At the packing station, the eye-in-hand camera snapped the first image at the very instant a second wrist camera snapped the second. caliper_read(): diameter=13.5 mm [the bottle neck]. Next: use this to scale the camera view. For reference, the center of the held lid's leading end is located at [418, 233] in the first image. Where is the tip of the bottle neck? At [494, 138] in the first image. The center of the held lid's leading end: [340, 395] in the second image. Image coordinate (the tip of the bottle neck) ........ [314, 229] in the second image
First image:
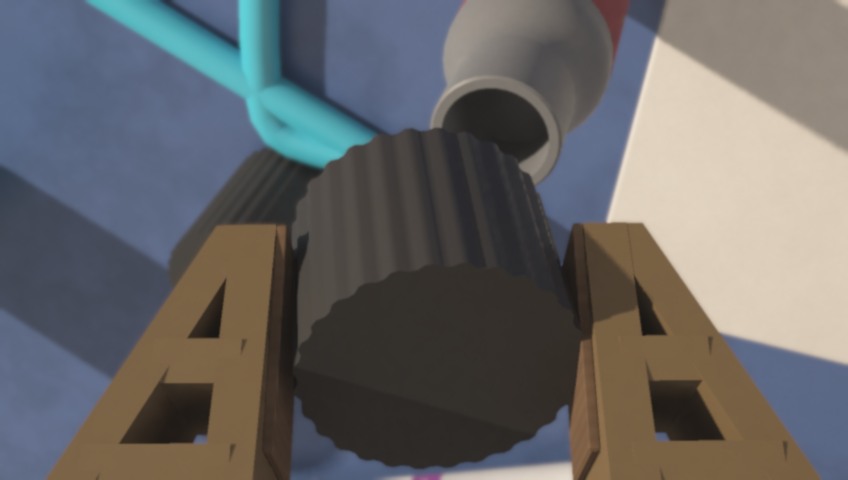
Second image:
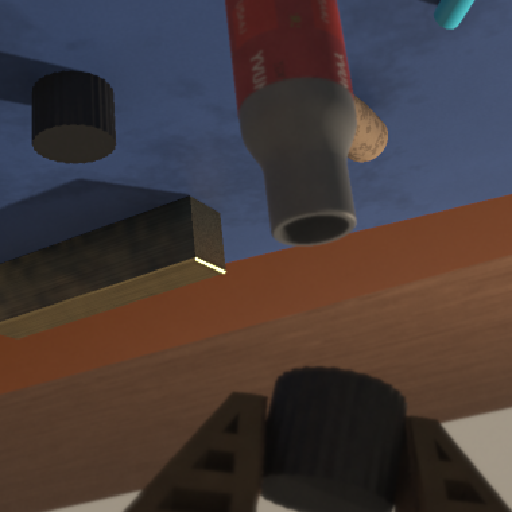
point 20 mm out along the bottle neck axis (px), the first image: [450, 244]
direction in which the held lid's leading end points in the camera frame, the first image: [-0.10, -0.63, 0.77]
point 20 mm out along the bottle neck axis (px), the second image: [332, 353]
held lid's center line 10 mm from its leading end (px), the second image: [329, 460]
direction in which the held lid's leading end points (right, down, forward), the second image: [0.15, -0.82, 0.55]
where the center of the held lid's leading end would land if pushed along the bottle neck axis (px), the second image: [317, 240]
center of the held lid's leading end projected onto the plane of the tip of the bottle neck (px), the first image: [482, 98]

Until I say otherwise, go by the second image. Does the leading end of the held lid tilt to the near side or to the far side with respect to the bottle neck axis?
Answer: far side

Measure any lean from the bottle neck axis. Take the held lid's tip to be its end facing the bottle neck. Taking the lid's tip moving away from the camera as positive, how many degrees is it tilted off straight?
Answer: 11°

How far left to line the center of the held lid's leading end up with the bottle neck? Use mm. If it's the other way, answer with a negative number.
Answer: 0.3

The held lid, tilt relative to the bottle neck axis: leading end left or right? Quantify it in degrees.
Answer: right, 18°

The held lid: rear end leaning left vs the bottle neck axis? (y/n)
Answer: yes

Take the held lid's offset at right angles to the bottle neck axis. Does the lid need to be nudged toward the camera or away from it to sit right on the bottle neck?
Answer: Toward it

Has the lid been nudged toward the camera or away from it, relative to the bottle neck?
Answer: Away from it
